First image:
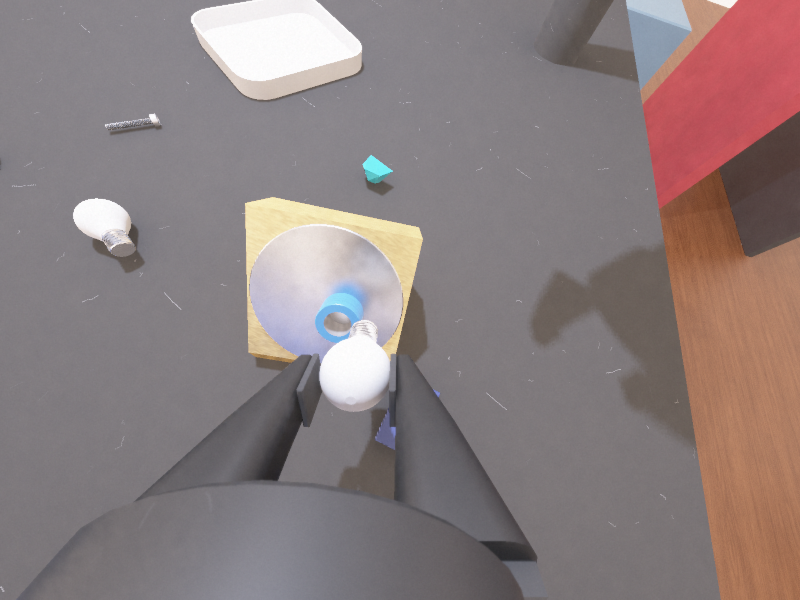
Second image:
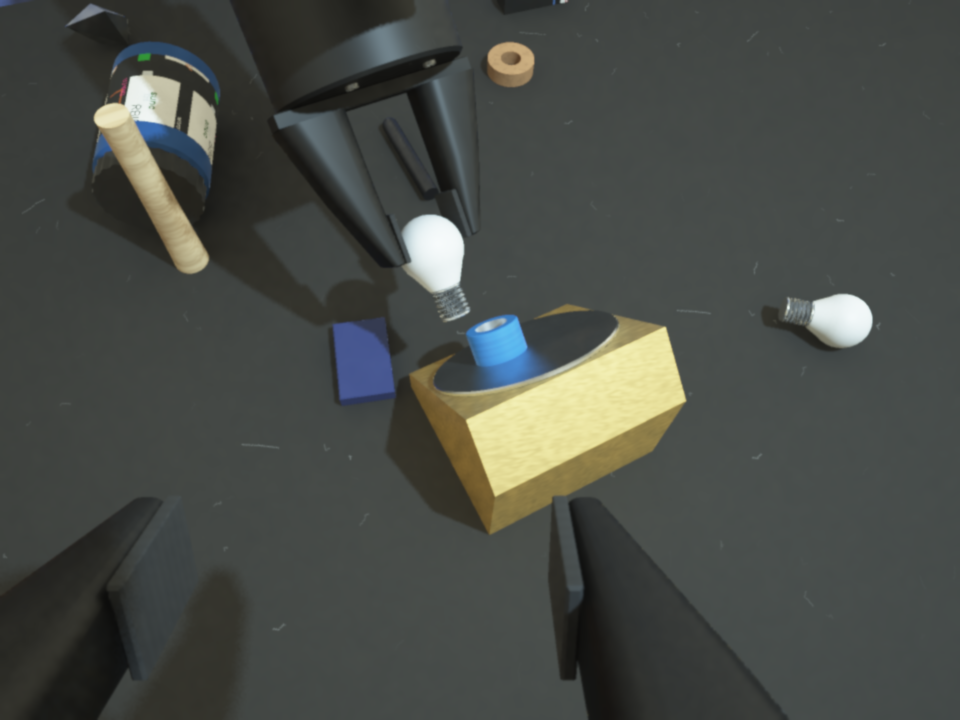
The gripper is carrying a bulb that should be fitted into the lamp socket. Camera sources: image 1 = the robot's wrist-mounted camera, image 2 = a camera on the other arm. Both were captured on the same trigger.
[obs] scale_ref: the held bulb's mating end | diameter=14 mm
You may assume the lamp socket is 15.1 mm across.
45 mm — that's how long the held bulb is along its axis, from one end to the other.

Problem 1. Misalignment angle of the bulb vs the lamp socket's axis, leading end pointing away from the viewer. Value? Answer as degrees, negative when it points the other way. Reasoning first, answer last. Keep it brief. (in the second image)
If it were straight, the bulb would be seen about 77° from end-on
It's seen about 80° from end-on
Its tail end leans 80 - 77 = 3° away from the viewer, so its leading end points toward the viewer
Answer: -3

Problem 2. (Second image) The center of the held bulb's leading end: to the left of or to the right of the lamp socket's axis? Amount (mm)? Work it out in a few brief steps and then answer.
Leading end at (456, 315), lamp socket at (491, 325)
Gap along the axis ≈ 11.8 mm
Pushed straight in, it lands at (465, 340)
Its miss has a component of 29.4 px to the left
Scale that way ≈ 2.22 px/mm
Offset = 29.4 / 2.22 = 13.2 mm
Answer: Left, 13.2 mm

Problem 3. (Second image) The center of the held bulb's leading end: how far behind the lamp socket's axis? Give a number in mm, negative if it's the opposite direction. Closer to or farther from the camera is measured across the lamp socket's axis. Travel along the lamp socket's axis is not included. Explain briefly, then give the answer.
The second image: leading end at (456, 315), lamp socket at (491, 325)
The first image: leading end at (364, 331), lamp socket at (337, 324)
Let g be the gap along the axis, d the offset away from the second image's camera, and s the offset to the right in the second image
s ≈ -13.2 mm
In the second image it looks 9.0 mm out along the axis: 0.97 g + 0.25 d + 0.01 s = 9.0
In the first image it looks -1.6 mm out along the axis: 0.53 g + 0.85 d - 0.04 s = -1.6
Solving: g = 12.0 mm, d = -10.0 mm
Answer: -10.0

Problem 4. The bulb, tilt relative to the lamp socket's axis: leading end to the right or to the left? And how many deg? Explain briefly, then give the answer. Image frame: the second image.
Leading end at (456, 315)
30 mm back along its center line: (431, 251)
If it were straight, that would be at (432, 251)
The difference has a component of 1.4 px to the left
At about 2.34 px/mm, that's 1.4 / 2.34 = 0.6 mm
Its tail end leans asin(0.6 / 30) = 1° that way, so its leading end points to the right
Answer: Right, 1 degree
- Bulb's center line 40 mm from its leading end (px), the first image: (352, 389)
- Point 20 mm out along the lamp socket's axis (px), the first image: (329, 345)
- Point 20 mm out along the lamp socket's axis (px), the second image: (476, 284)
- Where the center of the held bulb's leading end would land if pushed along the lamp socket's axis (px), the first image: (367, 319)

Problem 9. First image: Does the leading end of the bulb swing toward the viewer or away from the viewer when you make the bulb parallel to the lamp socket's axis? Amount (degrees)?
Away, 2 degrees

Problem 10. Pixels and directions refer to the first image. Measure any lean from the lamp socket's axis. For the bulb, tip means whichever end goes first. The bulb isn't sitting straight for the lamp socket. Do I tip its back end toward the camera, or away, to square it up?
Toward
